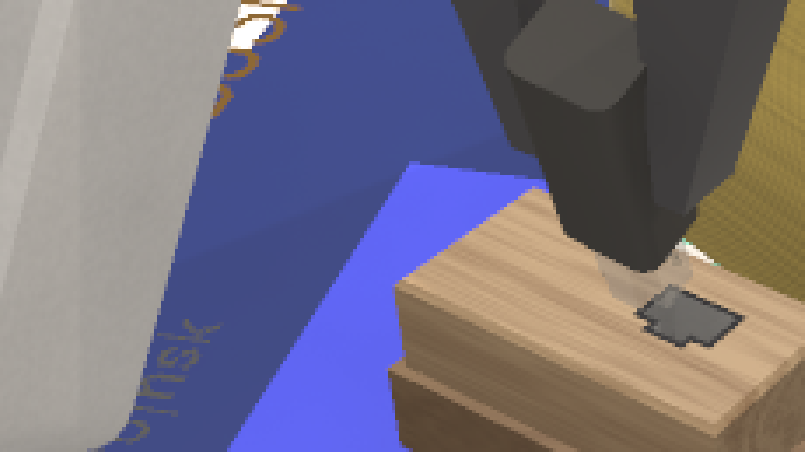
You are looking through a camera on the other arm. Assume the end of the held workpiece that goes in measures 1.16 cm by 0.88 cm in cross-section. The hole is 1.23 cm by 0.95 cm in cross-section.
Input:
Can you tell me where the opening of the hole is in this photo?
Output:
[690, 316]

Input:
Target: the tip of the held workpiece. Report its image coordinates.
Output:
[647, 275]

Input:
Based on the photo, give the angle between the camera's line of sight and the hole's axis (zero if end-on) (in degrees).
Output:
52

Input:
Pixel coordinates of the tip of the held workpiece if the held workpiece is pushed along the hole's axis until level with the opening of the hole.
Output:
[652, 346]

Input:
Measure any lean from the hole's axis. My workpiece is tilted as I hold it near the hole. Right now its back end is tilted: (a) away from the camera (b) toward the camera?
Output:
b

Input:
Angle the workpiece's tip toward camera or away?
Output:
toward

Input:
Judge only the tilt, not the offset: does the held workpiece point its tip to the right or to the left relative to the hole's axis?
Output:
right

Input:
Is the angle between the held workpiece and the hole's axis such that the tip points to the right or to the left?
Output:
right

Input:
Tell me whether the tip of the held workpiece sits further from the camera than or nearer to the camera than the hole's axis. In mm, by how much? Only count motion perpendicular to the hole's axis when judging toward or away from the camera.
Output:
7 mm nearer

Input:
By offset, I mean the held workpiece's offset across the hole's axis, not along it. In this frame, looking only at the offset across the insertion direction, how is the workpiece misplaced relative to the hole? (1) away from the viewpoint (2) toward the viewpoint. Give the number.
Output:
2
